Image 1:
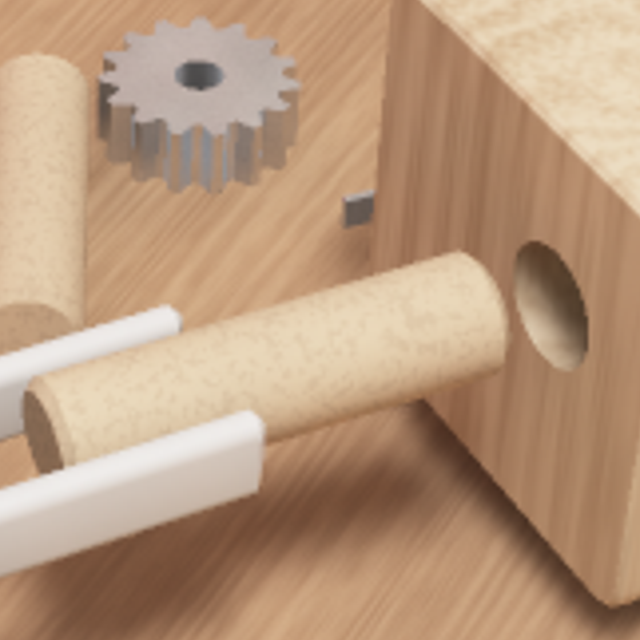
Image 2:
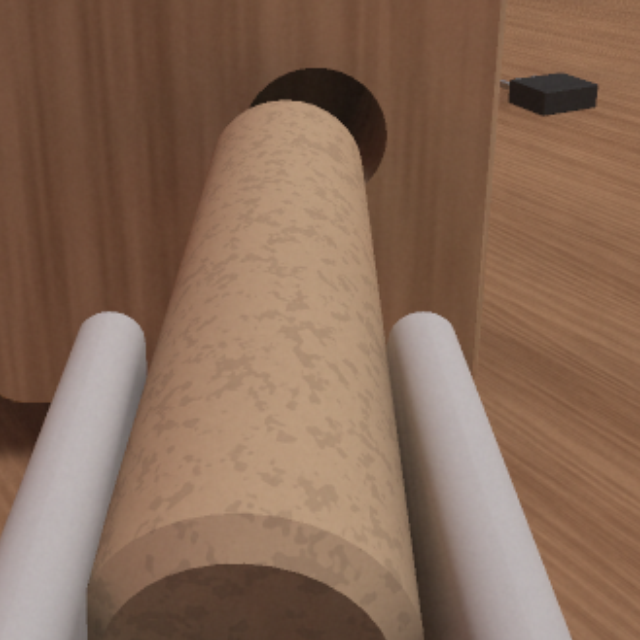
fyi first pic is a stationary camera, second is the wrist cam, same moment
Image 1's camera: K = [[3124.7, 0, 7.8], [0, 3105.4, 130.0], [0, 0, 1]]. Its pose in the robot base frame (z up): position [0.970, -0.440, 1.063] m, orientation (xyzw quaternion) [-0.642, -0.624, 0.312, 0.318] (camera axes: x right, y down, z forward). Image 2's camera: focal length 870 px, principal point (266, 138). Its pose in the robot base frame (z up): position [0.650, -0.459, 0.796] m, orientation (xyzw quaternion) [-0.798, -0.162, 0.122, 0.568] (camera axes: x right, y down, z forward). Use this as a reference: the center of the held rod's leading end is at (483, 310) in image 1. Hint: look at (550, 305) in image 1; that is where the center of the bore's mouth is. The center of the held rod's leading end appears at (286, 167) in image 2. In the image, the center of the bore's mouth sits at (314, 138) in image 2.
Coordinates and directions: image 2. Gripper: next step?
Tilt the held rod's rear end 3° right, pivoting on its tip. Move the held rod 0.42 cm right. Then guide it straight in.
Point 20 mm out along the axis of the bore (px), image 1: (437, 342)
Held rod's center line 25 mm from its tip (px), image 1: (335, 355)
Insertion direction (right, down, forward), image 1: [0.91, -0.26, 0.34]
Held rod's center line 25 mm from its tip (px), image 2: (279, 258)
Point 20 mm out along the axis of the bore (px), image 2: (323, 192)
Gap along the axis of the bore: 0.93 cm
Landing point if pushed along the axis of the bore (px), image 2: (285, 143)
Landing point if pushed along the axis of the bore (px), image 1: (535, 294)
